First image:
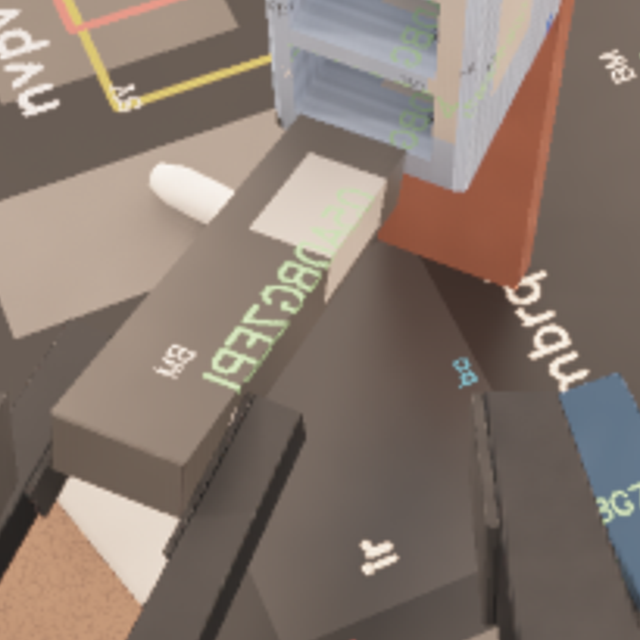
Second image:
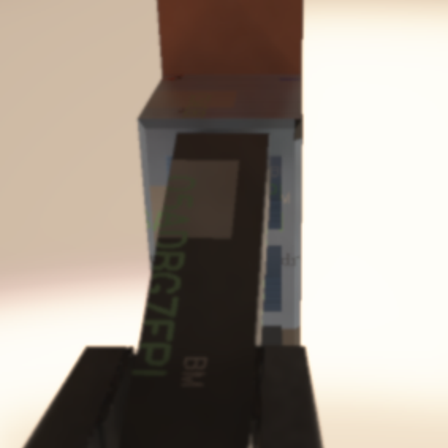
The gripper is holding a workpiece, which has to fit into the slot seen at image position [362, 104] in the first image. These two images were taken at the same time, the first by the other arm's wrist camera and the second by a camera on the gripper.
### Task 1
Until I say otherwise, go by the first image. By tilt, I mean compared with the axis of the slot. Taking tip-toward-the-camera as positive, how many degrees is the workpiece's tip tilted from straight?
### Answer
-19 degrees

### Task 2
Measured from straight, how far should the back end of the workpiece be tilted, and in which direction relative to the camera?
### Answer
19°, away from the camera

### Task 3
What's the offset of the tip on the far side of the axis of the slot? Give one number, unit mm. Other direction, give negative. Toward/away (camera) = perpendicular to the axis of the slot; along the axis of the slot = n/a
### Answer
10.6

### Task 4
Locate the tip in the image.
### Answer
[350, 158]

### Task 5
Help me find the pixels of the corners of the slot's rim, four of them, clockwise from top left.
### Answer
[290, 44], [434, 95], [431, 161], [295, 112]

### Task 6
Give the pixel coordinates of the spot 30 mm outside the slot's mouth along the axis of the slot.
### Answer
[289, 230]

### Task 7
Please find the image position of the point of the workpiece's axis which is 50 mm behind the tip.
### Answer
[234, 311]

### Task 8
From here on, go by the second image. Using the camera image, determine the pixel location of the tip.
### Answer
[224, 154]

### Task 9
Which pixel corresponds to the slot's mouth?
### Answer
[225, 193]

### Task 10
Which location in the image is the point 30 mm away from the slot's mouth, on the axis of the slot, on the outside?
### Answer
[216, 240]

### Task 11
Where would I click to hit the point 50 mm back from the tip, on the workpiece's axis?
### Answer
[206, 308]

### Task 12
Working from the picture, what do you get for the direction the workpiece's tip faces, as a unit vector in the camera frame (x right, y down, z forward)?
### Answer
[0.03, -0.76, 0.65]

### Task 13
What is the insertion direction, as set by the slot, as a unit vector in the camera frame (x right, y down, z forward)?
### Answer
[0.01, -0.50, 0.87]

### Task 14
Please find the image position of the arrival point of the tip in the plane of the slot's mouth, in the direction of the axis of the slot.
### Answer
[225, 148]

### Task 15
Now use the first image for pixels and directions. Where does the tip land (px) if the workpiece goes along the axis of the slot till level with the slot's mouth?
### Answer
[359, 141]
